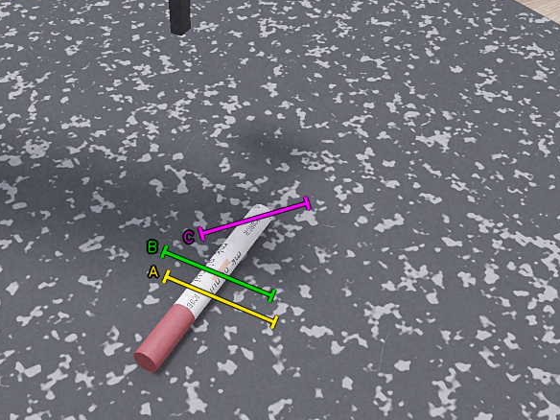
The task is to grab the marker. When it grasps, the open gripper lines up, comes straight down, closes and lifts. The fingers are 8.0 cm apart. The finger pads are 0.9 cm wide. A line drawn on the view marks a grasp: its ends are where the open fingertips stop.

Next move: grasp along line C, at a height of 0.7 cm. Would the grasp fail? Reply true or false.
true
